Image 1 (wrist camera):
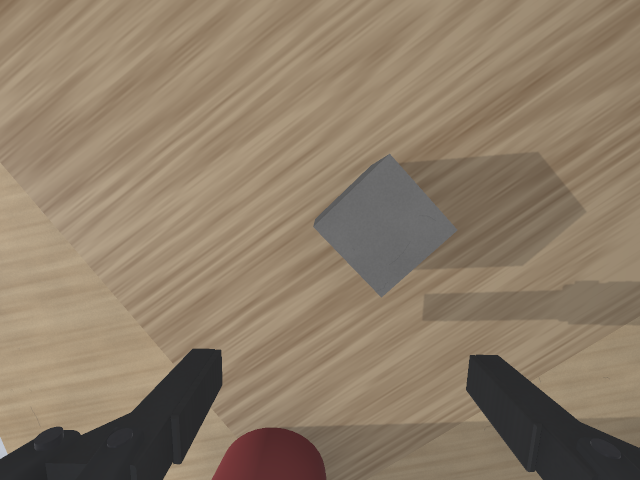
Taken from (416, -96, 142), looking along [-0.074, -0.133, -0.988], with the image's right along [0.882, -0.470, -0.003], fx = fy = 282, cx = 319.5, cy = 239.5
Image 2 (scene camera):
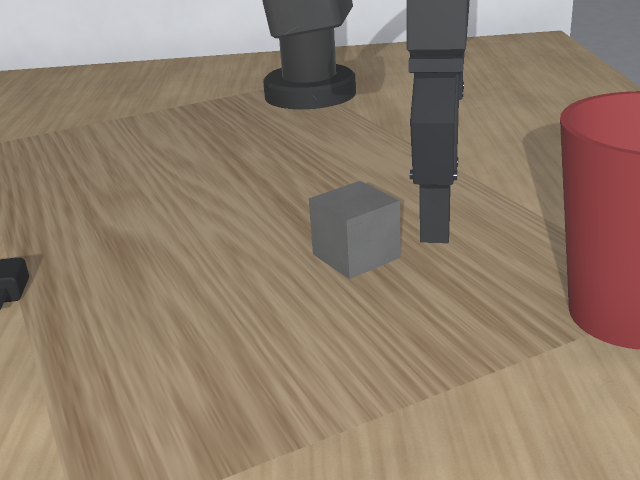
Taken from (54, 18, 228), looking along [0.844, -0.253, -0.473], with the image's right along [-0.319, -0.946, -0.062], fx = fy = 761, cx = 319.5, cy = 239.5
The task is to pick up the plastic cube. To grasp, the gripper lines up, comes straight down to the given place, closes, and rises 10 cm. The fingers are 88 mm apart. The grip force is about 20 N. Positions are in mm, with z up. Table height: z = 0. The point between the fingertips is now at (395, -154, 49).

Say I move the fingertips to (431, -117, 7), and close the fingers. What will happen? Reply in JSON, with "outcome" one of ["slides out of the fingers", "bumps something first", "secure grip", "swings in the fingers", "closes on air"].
{"outcome": "secure grip"}

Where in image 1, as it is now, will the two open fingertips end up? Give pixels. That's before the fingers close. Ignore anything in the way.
(277, 219) and (460, 223)

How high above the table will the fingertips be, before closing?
7 mm
